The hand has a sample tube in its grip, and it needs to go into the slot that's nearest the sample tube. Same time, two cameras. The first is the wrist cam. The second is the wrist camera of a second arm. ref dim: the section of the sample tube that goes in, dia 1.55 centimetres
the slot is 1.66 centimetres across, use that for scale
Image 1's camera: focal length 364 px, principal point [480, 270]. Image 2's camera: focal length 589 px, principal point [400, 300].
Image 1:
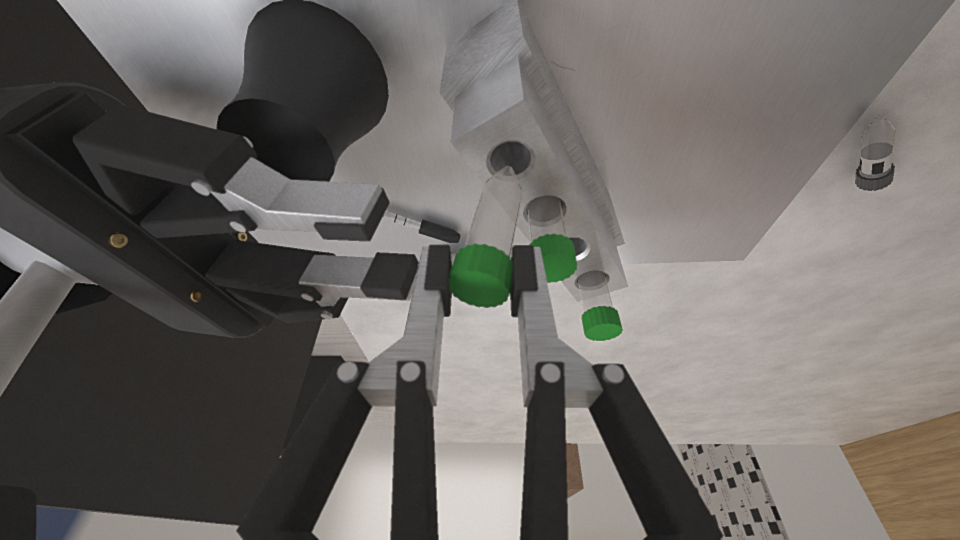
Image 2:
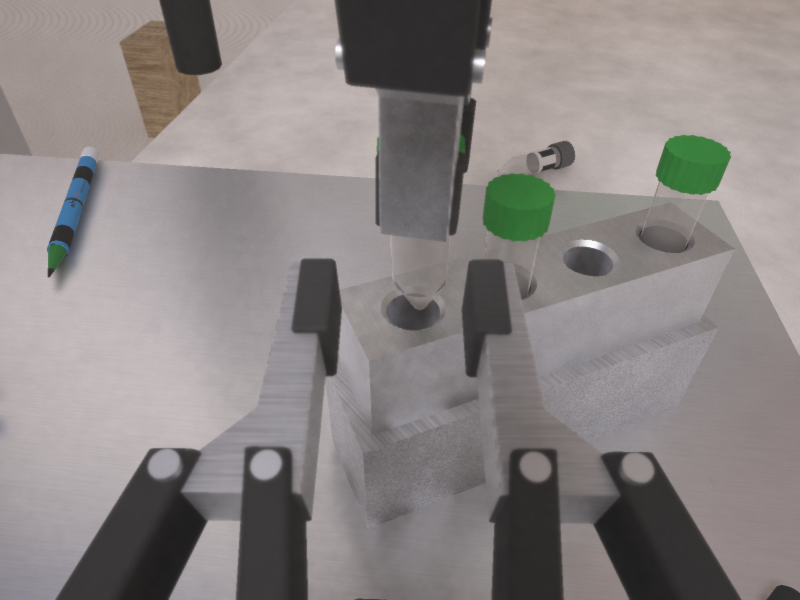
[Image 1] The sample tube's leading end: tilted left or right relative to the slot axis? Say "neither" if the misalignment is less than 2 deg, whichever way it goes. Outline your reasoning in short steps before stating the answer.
Leading end at [508, 169]
50 mm back along its center line: [484, 265]
If it were straight, that would be at [514, 267]
The difference has a component of 30.0 px left
At about 3.12 px/mm, that's 30.0 / 3.12 = 9.6 mm
Its back end leans asin(9.6 / 50) = 11° that way, so its leading end points right
Final answer: right

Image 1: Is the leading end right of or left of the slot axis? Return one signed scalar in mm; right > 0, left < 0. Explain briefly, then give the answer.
Leading end at [508, 169], slot at [510, 161]
Gap along the axis ≈ 2.4 mm
Pushed straight in, it lands at [507, 166]
Its miss has a component of 3.2 px left
Scale that way ≈ 2.48 px/mm
Offset = 3.2 / 2.48 = 1.3 mm
Final answer: -1.3

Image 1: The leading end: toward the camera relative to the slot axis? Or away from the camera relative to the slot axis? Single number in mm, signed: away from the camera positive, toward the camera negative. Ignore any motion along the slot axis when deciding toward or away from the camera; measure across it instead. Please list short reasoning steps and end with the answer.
Image 1: leading end at [508, 169], slot at [510, 161]
Image 2: leading end at [419, 304], slot at [413, 307]
Let g be the gap along the axis, d the offset away from image 1's camera, and s the offset to the right in image 1
s ≈ -1.3 mm
In image 1 it looks 3.0 mm out along the axis: 0.59 g + 0.81 d + 0.01 s = 3.0
In image 2 it looks 0.9 mm out along the axis: 0.73 g - 0.01 d + 0.68 s = 0.9
Solving: g = 2.5 mm, d = 1.9 mm
Final answer: +1.9
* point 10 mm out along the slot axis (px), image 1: [511, 177]
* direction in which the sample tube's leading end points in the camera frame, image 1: [0.20, -0.78, 0.59]
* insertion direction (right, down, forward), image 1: [0.01, -0.79, 0.61]
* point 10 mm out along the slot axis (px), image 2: [414, 282]
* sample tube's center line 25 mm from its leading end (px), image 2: [420, 249]
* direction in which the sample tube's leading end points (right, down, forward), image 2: [0.02, 0.60, 0.80]
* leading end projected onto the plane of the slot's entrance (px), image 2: [419, 310]

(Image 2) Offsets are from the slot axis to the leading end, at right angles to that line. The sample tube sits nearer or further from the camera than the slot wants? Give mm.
Nearer, 1.3 mm.

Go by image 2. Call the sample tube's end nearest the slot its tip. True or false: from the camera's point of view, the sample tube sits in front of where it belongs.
True

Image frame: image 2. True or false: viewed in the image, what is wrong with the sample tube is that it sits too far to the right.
True

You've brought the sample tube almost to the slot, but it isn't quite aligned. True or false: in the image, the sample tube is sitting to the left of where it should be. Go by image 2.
False
